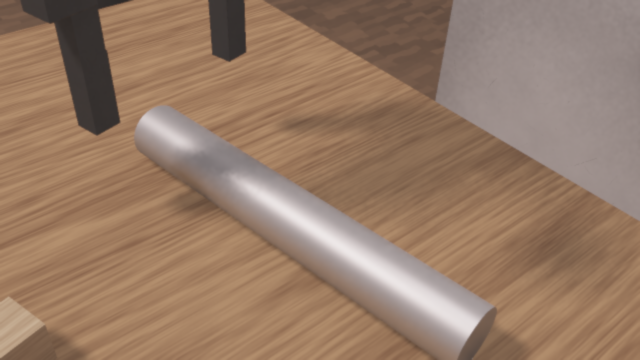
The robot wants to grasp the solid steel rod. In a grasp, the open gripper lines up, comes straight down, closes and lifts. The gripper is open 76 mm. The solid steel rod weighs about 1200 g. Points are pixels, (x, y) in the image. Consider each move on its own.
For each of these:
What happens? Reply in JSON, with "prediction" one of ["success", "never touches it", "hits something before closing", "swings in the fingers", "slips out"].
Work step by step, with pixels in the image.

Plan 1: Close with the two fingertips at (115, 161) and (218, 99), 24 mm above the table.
Way in: clear.
The fingers overlap it by 7 mm from their tips.
They meet a corner or a slope.
That's too steep for friction to hold.
Answer: {"prediction": "slips out"}

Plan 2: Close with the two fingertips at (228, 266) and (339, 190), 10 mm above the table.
Way in: clear.
The fingers overlap it by 21 mm from their tips.
Width at the pads: 30 mm
Once gripped, the pads press on it head-on.
Weight: about 1200 g
Center of mass: (290, 218), 1 mm horizontally from the middle of where it's gripped
The pads can hold that.
Answer: {"prediction": "success"}

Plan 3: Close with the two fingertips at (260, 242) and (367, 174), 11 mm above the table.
Way in: clear.
The fingers overlap it by 20 mm from their tips.
Width at the pads: 30 mm
Once gripped, the pads press on it head-on.
Weight: about 1200 g
Center of mass: (290, 218), 1 mm horizontally from the middle of where it's gripped
The pads can hold that.
Answer: {"prediction": "success"}
